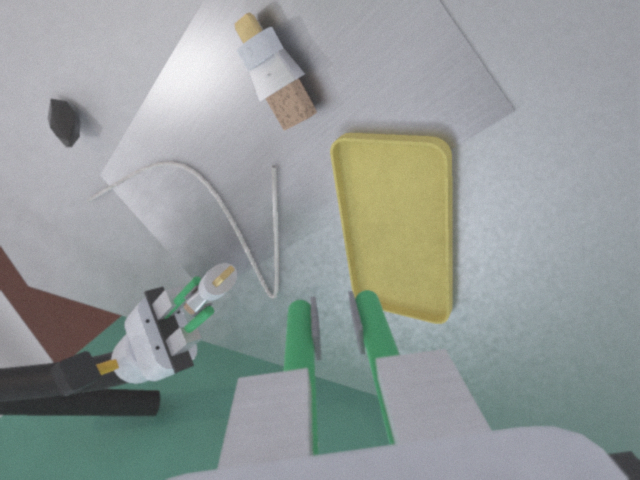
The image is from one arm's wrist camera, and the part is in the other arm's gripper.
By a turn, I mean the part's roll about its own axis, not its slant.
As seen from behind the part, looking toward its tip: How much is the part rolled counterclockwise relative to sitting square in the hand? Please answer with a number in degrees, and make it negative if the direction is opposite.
-25
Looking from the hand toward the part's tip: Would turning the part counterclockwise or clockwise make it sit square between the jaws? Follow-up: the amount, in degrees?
counterclockwise, 25 degrees
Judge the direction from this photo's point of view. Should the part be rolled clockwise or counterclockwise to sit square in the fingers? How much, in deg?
clockwise, 25 degrees
